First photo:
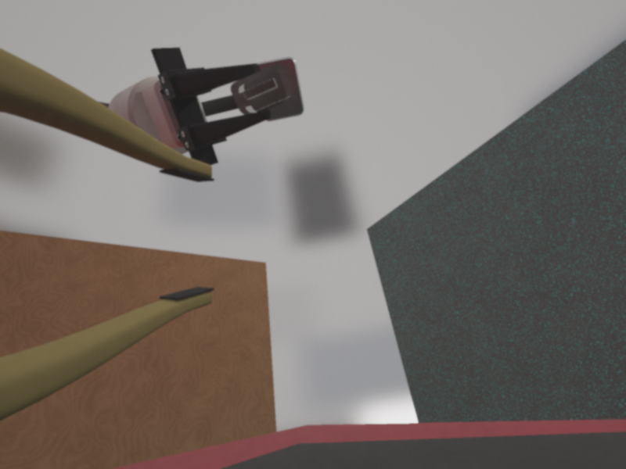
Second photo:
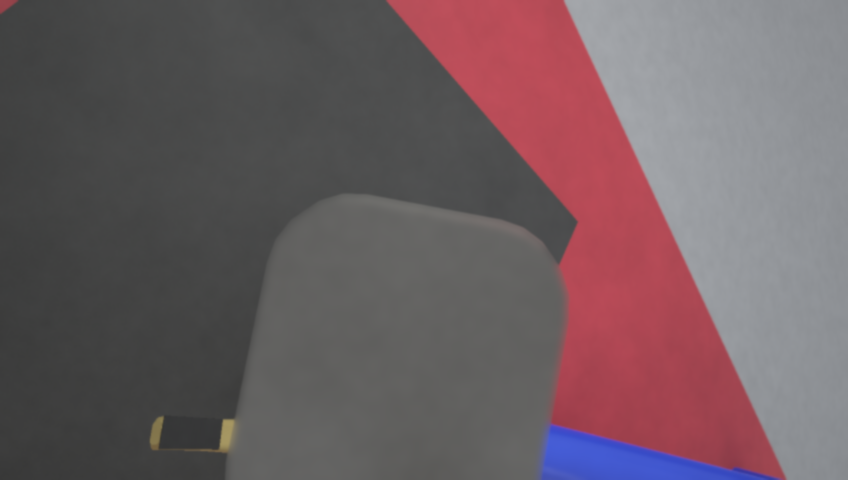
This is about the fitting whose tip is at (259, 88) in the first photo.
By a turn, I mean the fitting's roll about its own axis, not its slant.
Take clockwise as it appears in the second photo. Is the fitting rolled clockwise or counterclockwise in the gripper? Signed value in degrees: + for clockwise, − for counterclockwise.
10
